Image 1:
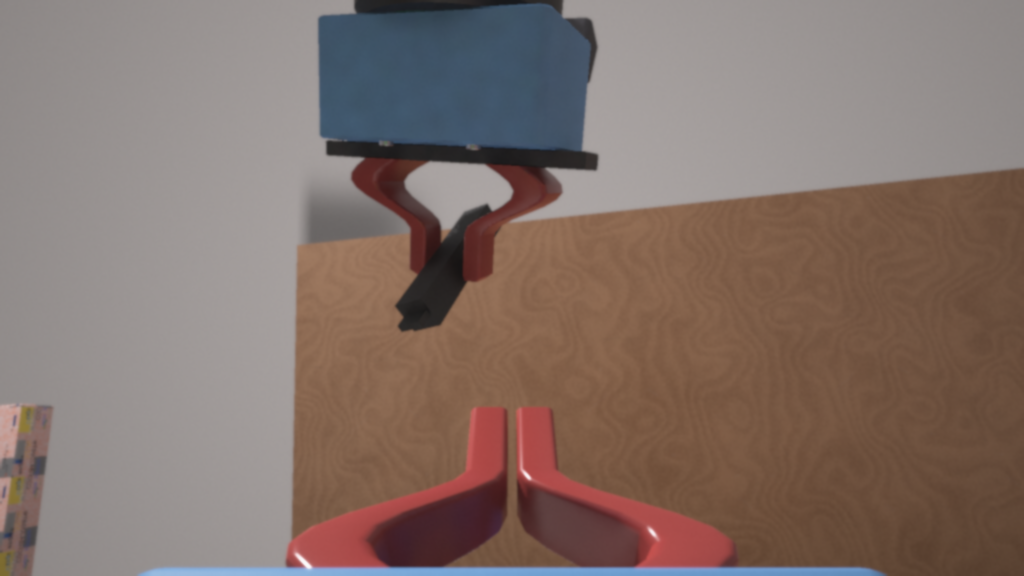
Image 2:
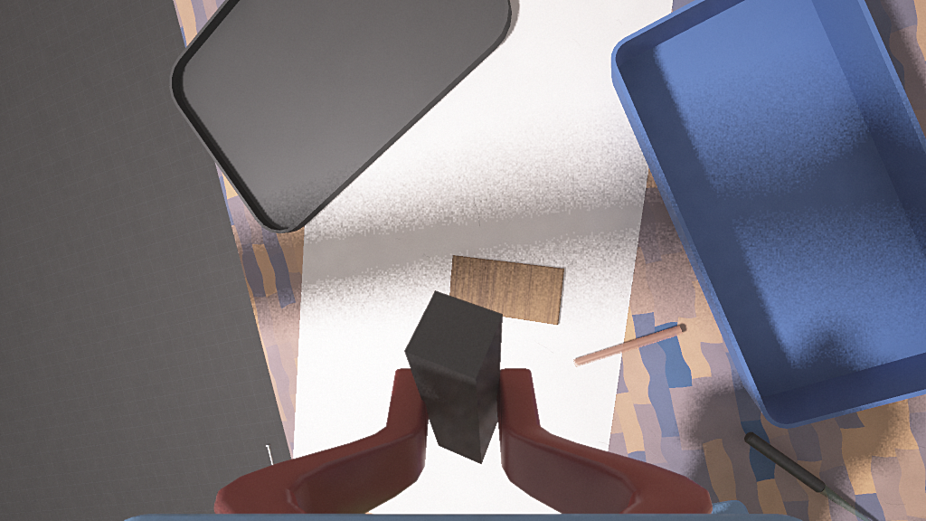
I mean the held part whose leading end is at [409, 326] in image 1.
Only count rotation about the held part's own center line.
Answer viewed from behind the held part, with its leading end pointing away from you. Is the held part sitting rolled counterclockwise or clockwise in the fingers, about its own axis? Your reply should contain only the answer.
Clockwise
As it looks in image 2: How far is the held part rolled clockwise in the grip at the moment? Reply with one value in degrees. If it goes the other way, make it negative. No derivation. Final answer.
23
